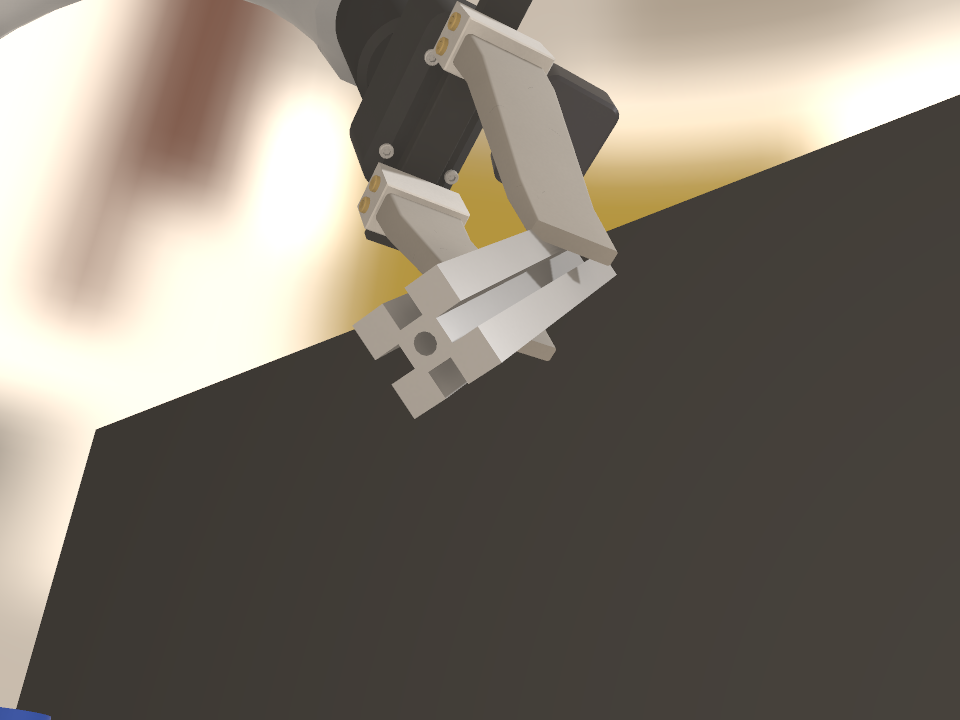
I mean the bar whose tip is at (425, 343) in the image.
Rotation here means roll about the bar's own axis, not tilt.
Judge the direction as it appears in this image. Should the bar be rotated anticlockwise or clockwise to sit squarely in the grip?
anticlockwise

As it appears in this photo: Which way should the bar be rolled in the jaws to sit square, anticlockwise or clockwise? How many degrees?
23 deg anticlockwise
